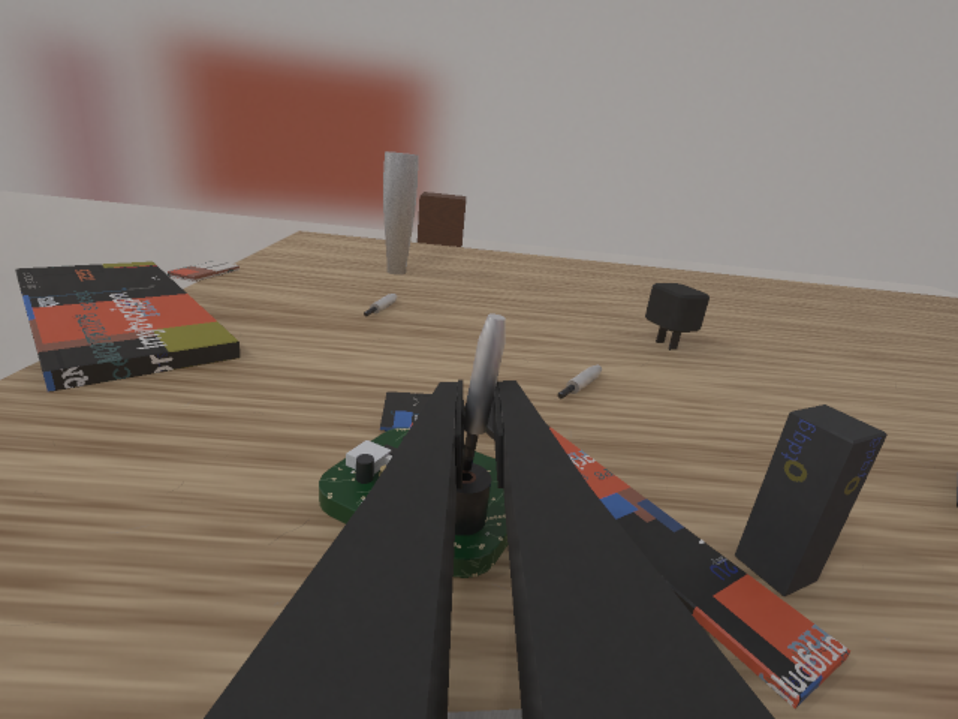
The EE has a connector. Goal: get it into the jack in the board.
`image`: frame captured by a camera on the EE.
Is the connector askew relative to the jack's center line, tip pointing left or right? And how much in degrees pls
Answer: Left, 4 degrees
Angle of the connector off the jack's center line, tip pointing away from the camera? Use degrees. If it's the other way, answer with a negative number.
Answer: -1
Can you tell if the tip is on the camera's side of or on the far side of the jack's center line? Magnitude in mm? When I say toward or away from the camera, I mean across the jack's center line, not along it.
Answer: Far side, 3.5 mm
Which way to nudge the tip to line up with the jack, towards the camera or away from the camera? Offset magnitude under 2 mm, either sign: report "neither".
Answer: Towards
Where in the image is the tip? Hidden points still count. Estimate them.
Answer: [465, 468]
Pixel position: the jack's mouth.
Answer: [465, 476]
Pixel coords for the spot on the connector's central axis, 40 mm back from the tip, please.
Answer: [491, 344]
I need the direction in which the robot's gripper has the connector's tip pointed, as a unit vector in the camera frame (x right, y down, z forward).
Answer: [-0.18, 0.92, 0.36]
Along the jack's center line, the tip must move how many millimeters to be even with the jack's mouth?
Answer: 0.2 mm
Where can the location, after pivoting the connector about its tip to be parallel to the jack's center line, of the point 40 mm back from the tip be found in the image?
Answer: [479, 343]
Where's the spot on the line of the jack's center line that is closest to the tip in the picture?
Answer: [465, 476]
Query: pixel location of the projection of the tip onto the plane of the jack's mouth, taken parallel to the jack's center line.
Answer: [465, 469]
